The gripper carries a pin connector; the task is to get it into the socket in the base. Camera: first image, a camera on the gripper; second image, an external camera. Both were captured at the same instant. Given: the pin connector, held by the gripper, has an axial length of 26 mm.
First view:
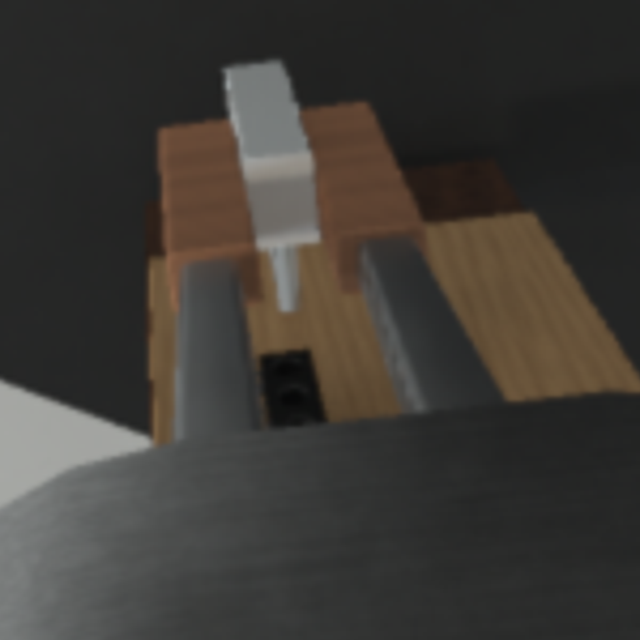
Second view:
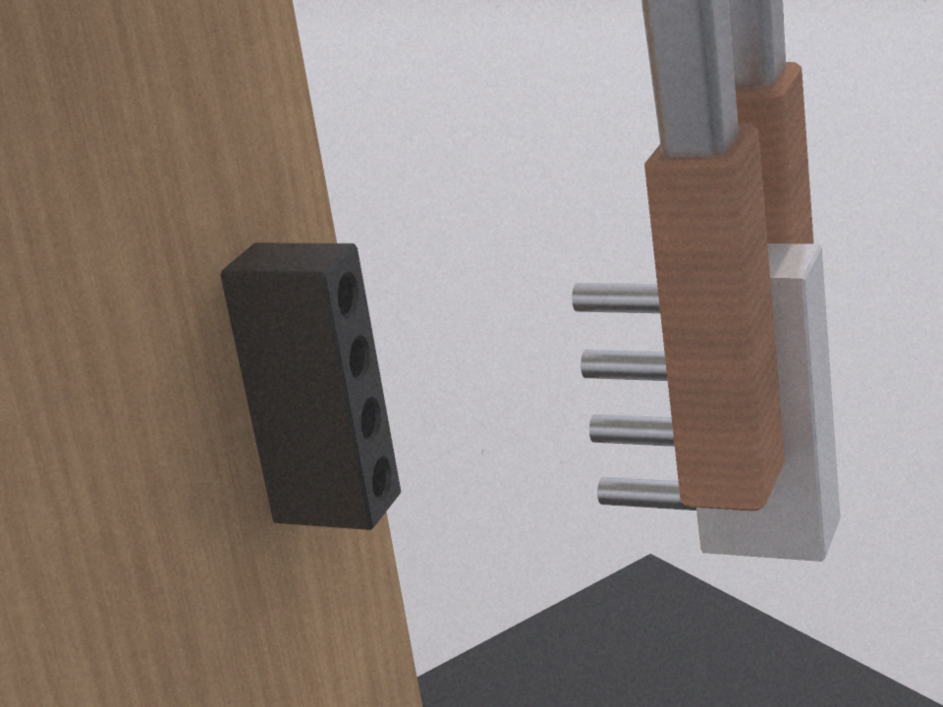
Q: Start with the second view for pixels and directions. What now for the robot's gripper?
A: It's lined up and straight, so guide it straight in.
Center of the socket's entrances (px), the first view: (295, 410)
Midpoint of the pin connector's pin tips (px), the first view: (280, 262)
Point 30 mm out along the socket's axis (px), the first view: (278, 247)
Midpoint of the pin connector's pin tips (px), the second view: (589, 396)
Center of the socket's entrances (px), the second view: (365, 389)
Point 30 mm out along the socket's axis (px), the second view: (610, 398)
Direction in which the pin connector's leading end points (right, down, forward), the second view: [-0.92, -0.03, 0.39]
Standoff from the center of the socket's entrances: 0.0276 m
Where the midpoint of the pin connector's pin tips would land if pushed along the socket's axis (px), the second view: (364, 387)
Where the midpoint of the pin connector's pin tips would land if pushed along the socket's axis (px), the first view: (297, 411)
